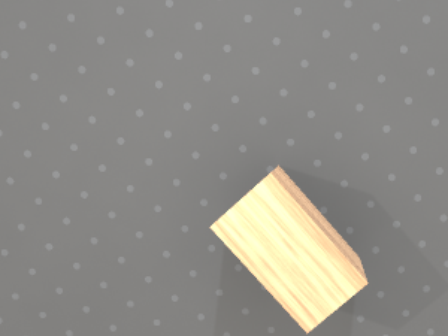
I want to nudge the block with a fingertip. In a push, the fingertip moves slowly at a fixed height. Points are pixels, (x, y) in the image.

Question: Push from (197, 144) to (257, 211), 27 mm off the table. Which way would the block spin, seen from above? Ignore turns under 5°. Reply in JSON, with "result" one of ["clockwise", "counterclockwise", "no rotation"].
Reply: {"result": "no rotation"}
